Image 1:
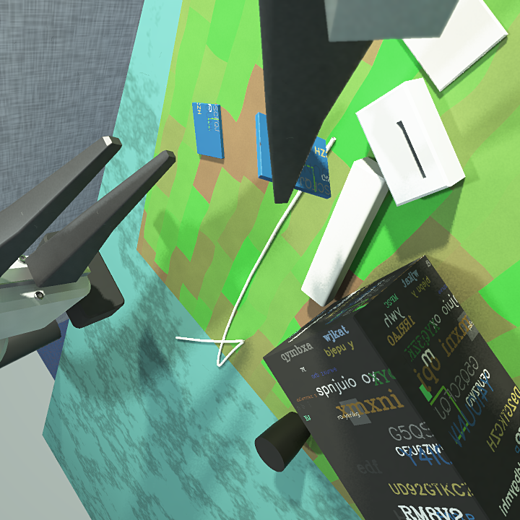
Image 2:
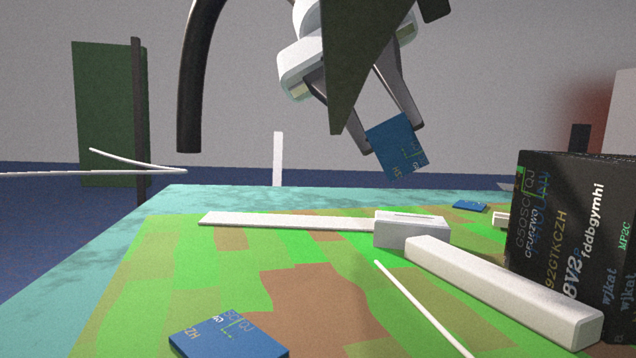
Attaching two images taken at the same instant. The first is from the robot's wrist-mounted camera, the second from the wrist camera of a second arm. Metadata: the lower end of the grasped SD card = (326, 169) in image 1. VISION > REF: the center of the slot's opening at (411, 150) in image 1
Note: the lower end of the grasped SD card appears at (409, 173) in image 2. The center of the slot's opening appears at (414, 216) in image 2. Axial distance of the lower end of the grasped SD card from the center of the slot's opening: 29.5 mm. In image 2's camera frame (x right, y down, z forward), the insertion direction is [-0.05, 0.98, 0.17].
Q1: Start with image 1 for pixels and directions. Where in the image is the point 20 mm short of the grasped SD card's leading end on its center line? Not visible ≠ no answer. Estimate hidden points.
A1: (285, 154)
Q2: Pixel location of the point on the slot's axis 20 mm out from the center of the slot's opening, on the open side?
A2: (386, 161)
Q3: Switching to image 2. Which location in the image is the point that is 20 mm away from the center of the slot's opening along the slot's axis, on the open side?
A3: (417, 184)
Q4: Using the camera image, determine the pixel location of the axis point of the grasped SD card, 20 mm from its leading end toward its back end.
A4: (393, 141)
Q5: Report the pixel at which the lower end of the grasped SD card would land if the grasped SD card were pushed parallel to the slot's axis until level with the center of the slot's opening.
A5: (404, 223)
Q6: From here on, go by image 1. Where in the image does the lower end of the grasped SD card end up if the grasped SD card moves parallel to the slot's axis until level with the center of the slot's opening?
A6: (366, 153)
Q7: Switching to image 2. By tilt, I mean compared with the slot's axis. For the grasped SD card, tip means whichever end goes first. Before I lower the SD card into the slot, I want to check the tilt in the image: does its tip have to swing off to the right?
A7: No
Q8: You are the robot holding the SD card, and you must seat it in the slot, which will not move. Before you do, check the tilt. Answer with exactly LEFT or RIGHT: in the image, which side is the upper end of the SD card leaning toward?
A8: LEFT
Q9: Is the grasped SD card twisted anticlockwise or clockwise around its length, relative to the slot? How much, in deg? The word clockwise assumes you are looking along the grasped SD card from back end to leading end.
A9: anticlockwise, 2 degrees
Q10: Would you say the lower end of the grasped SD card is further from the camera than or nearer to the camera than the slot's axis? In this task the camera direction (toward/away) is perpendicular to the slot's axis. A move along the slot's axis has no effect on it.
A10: nearer
